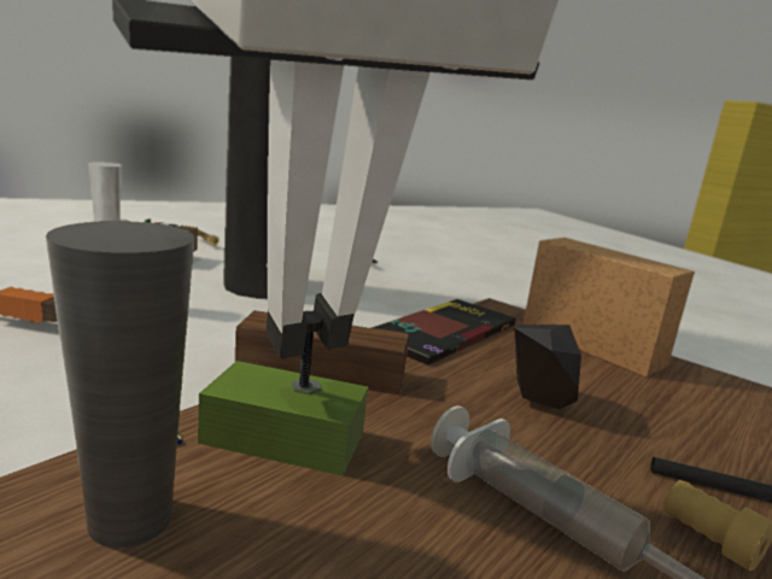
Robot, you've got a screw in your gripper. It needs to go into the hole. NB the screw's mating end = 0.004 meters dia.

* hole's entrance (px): [306, 384]
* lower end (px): [303, 385]
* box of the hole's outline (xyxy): [299, 381, 313, 388]
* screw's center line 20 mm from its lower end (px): [307, 342]
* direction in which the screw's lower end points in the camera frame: [-0.14, 0.88, 0.46]
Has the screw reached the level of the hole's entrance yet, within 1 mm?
yes
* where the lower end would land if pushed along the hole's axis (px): [303, 386]
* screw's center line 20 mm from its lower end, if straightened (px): [307, 337]
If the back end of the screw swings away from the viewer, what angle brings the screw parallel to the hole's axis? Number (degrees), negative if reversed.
10
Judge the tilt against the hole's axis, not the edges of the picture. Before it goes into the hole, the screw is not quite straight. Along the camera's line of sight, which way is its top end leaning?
Toward the camera
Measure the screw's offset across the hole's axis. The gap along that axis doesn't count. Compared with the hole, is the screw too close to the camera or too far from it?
Too close
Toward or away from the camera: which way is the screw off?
Toward the camera
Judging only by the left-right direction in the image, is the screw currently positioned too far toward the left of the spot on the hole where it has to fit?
Yes
